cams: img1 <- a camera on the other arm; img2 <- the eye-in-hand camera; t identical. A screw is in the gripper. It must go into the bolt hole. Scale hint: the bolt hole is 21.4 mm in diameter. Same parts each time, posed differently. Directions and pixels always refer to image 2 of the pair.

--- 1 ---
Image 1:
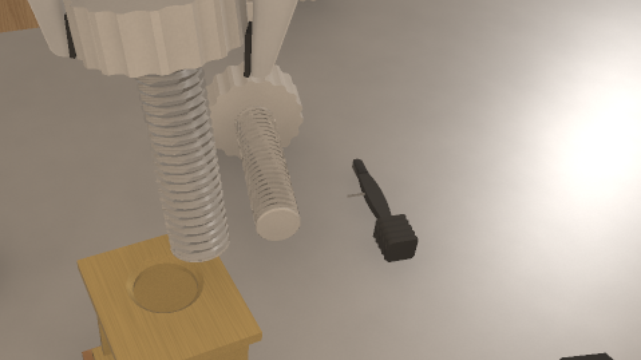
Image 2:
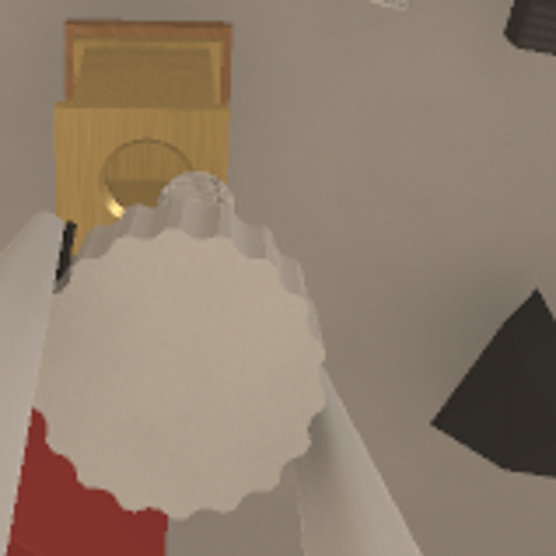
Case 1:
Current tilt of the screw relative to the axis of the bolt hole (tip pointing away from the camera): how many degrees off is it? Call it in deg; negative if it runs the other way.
12.4

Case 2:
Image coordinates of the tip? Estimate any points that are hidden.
x=196, y=208

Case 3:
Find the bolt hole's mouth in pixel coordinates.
x=147, y=183

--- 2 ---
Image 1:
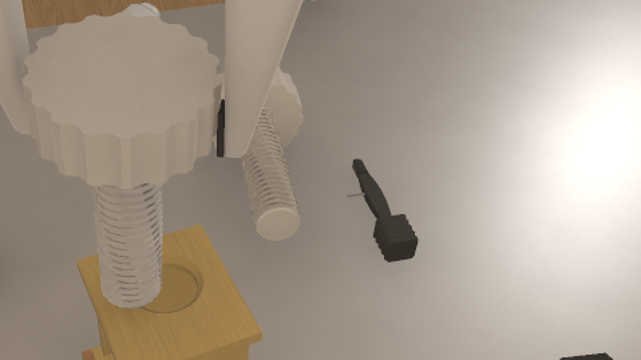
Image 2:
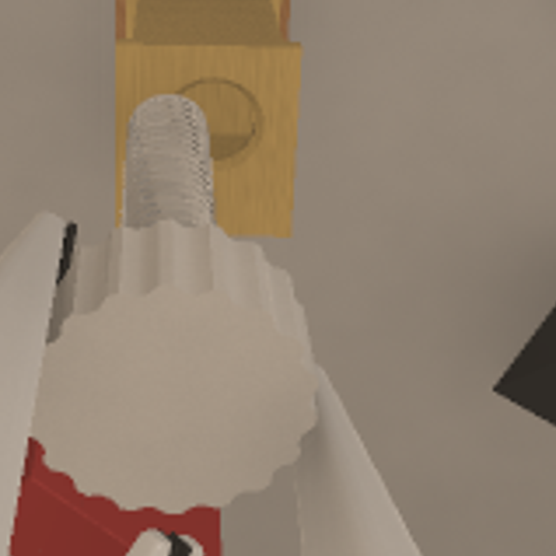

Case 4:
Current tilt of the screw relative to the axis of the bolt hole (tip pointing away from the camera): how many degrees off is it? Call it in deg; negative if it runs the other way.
-5.2

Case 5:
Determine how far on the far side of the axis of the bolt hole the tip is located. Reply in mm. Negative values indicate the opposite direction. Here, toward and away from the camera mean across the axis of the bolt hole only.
-1.2

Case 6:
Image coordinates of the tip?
x=167, y=128

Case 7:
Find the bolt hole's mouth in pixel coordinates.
x=212, y=125

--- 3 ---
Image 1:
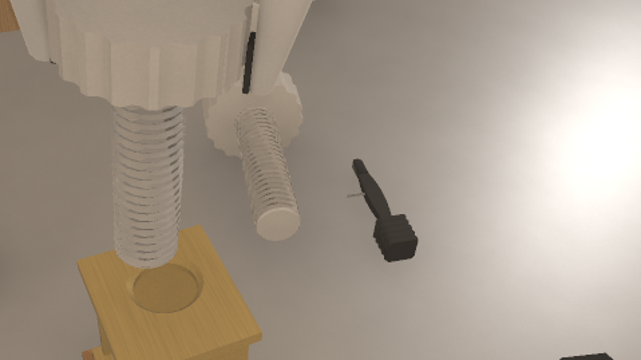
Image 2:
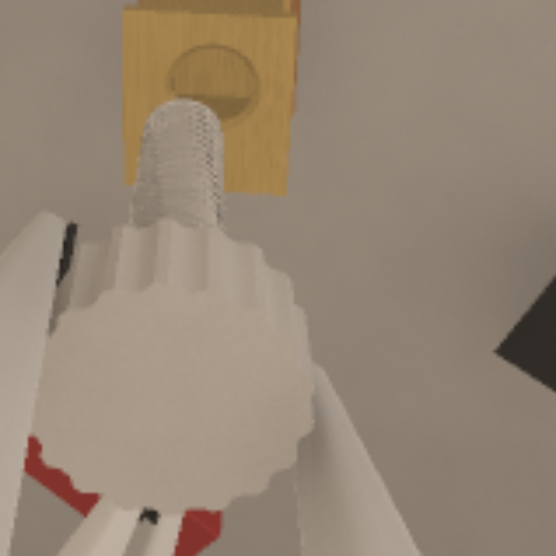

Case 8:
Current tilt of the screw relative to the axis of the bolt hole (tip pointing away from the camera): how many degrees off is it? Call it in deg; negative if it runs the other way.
-1.5

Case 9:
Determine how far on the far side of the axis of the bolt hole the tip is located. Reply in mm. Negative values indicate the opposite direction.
2.7

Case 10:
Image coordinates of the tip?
x=182, y=133

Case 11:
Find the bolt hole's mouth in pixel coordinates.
x=212, y=88

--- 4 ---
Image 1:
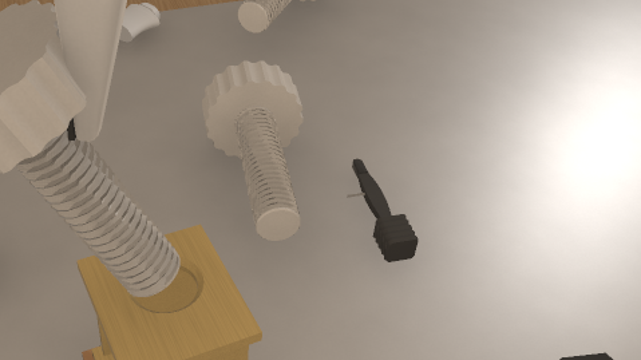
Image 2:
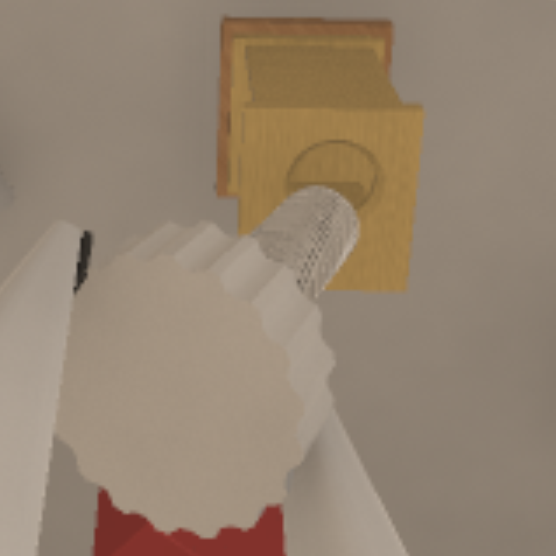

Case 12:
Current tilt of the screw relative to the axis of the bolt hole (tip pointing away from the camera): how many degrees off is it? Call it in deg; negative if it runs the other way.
17.4

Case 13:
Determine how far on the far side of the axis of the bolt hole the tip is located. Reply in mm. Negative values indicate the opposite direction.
2.6

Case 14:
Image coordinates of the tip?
x=320, y=223

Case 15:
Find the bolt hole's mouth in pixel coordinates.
x=334, y=185

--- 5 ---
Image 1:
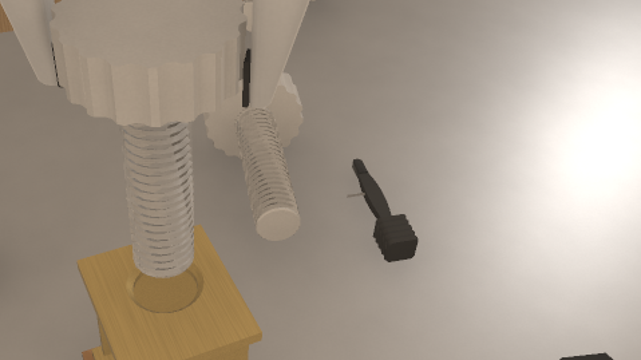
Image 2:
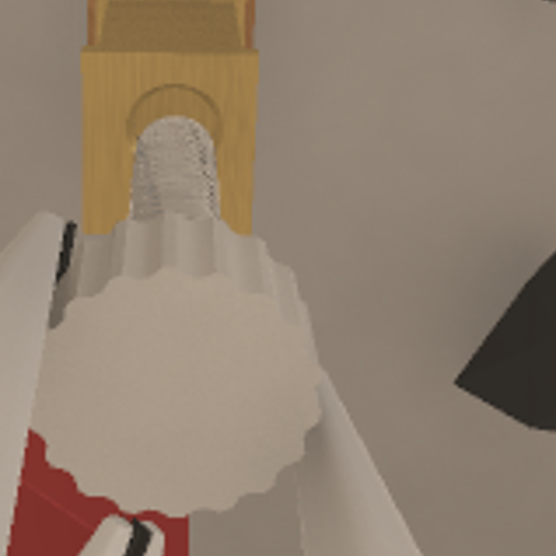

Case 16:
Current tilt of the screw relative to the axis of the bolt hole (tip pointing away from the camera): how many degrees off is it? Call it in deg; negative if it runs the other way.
0.1

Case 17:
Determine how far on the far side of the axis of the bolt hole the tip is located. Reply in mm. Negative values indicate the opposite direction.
-0.2

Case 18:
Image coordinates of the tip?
x=174, y=151

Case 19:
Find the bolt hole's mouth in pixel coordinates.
x=174, y=129
